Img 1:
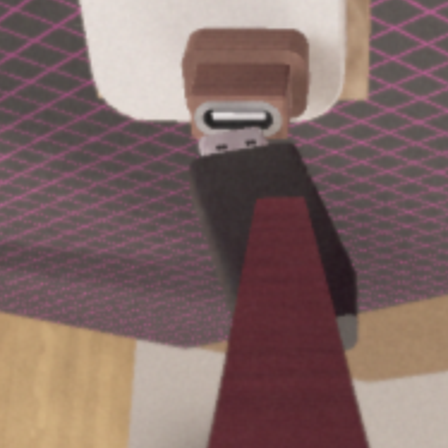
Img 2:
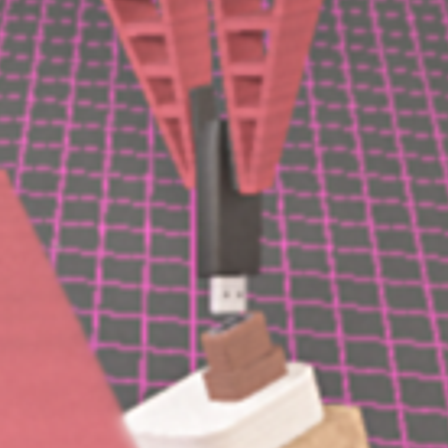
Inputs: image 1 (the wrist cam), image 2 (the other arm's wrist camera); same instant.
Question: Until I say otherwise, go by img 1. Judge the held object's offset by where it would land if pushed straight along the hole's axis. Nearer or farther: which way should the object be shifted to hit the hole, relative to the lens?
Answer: Nearer

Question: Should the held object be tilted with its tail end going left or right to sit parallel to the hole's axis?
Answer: left

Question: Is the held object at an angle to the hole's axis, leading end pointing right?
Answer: no

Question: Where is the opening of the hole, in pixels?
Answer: [238, 119]

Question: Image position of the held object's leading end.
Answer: [230, 138]

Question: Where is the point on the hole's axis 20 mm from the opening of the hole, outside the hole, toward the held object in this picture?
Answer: [218, 217]

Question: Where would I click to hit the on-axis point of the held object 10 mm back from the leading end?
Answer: [249, 185]

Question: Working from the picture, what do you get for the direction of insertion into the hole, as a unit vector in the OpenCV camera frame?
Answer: [0.07, -0.64, 0.76]

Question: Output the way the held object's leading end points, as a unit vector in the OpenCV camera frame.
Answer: [-0.27, -0.63, 0.73]

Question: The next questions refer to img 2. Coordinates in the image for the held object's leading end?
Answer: [228, 311]

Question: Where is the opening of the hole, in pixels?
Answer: [231, 323]

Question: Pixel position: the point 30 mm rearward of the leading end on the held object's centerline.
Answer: [228, 157]

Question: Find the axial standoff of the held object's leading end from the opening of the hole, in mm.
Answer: 3 mm

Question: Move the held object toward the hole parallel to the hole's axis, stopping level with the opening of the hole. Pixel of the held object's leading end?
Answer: [232, 325]

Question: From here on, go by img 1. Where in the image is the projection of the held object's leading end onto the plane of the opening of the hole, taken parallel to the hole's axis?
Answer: [233, 125]

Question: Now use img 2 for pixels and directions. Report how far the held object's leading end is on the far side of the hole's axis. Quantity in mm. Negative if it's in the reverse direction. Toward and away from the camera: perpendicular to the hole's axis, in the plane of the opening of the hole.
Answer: -1

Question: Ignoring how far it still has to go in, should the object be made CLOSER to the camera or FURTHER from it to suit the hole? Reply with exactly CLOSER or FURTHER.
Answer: FURTHER
